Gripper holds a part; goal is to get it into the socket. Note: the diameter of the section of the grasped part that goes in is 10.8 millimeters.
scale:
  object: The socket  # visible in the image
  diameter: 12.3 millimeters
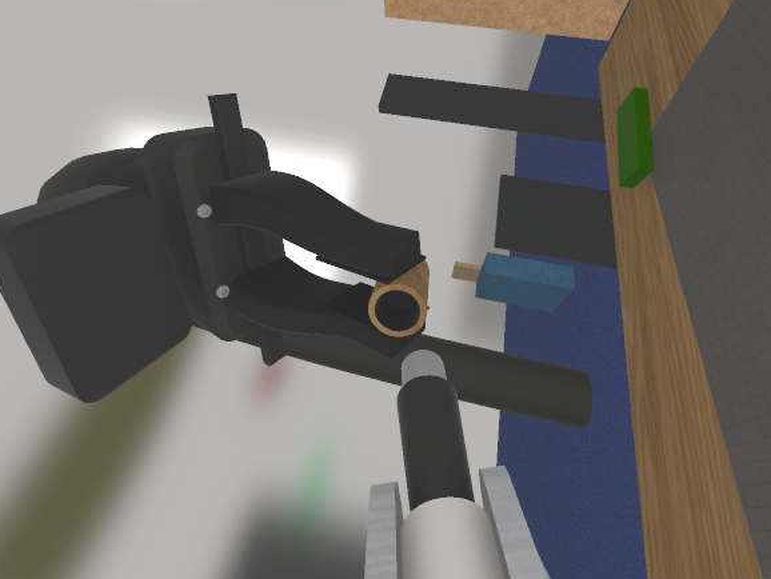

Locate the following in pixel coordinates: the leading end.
(422, 367)

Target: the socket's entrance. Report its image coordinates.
(397, 310)

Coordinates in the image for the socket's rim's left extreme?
(374, 307)

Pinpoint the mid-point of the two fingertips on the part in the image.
(439, 487)

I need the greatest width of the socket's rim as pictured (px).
46 px

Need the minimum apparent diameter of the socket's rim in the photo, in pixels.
41 px

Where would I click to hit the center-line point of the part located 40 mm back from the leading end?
(447, 543)

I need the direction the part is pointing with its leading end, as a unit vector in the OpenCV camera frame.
[-0.05, -0.27, 0.96]

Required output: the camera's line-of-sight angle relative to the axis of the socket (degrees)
32°

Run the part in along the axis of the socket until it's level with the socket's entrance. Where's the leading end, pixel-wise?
(423, 348)

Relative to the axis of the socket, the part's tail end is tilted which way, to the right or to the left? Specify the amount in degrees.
right, 8°

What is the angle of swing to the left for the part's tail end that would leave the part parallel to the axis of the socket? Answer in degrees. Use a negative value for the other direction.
+8

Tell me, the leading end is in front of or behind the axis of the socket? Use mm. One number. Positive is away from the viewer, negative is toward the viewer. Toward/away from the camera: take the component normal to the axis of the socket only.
+10.2

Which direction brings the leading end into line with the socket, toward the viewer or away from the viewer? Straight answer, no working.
toward

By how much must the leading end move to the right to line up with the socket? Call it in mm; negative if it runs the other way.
-8.2

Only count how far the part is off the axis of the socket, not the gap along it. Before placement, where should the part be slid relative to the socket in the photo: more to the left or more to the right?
It should be slid more to the left.
